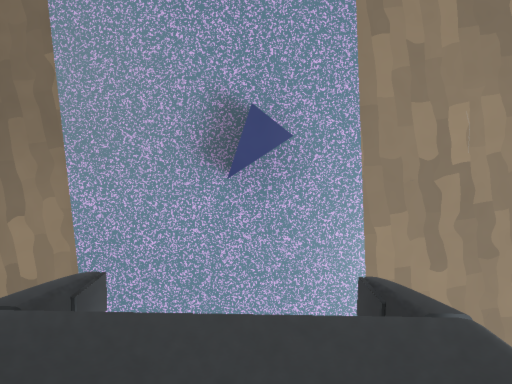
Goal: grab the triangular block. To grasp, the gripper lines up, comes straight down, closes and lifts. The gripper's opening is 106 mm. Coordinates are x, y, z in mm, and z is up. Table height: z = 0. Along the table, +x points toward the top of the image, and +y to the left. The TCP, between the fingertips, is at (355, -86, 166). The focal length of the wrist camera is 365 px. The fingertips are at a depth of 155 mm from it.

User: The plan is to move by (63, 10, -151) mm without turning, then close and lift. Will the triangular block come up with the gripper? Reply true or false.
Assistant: true

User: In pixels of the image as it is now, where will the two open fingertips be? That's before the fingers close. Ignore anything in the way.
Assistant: (164, 148) and (293, 151)

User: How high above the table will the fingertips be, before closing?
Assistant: 14 mm
